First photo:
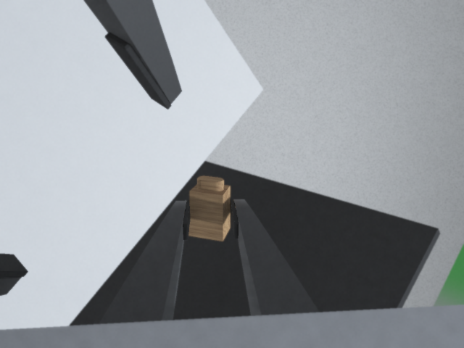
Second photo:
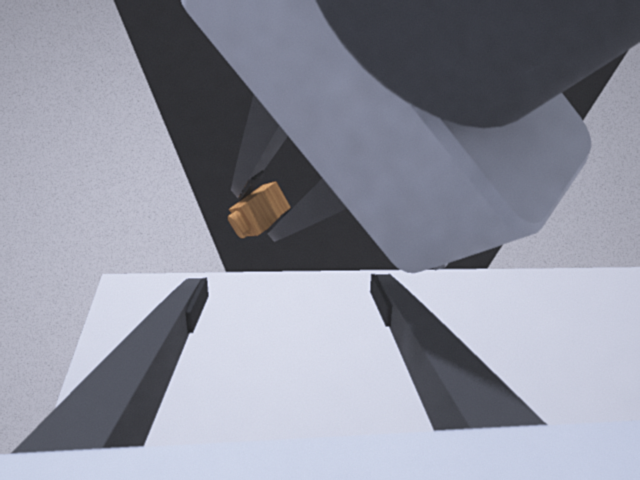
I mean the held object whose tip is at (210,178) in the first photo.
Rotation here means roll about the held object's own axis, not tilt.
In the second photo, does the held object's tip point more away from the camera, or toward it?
toward
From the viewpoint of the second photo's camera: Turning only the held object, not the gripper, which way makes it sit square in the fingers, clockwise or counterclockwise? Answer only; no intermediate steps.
counterclockwise
